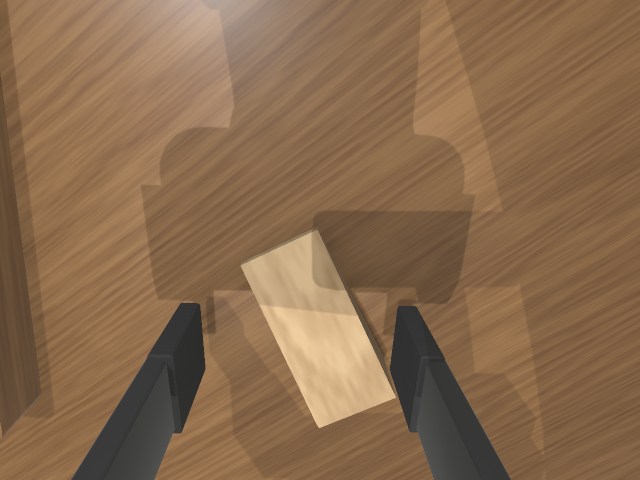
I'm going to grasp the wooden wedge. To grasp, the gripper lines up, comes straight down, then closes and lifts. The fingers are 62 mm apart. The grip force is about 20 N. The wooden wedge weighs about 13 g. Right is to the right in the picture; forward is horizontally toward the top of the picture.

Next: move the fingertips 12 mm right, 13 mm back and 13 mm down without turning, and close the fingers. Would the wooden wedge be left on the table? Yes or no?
No

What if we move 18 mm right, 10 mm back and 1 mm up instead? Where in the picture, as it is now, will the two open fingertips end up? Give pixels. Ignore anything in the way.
(259, 364) and (443, 365)

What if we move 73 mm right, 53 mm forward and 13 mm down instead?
(429, 164) and (618, 171)
